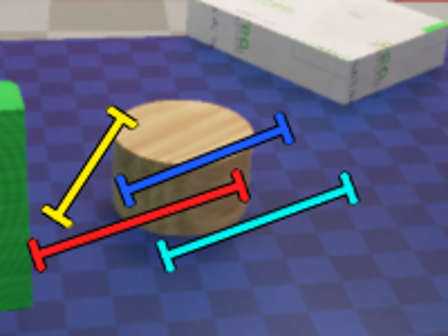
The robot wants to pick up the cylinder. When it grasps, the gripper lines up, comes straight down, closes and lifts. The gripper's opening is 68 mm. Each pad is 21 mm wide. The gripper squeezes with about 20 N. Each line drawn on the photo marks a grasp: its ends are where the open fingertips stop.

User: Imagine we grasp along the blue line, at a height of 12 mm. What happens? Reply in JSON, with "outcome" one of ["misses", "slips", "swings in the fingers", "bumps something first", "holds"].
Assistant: {"outcome": "holds"}
